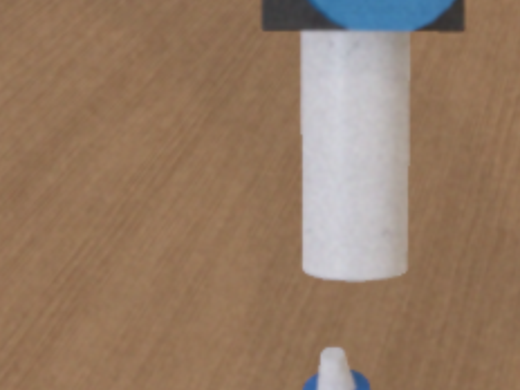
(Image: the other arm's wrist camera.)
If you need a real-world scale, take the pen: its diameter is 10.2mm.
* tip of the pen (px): (332, 353)
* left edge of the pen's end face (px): (321, 354)
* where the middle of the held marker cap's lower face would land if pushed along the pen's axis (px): (362, 354)
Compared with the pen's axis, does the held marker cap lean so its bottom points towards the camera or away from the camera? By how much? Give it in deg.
20.0° towards
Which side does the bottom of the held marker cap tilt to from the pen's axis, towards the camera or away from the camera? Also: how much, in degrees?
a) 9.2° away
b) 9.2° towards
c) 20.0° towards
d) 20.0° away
c
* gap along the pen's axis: 13.1 mm
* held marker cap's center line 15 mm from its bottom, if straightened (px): (345, 164)
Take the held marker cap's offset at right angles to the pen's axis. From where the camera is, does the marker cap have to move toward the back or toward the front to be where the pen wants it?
back
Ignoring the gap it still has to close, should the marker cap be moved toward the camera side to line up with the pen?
No
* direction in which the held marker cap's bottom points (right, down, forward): [0.00, 0.97, 0.24]
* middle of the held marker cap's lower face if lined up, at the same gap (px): (323, 270)
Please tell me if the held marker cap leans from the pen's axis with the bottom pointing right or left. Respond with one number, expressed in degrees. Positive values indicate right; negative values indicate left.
-5.6
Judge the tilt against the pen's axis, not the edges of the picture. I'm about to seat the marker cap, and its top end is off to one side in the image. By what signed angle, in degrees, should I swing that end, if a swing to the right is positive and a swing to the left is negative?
-5.6°
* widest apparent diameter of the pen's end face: 23 px
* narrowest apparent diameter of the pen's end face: 13 px
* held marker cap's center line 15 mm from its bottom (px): (355, 152)
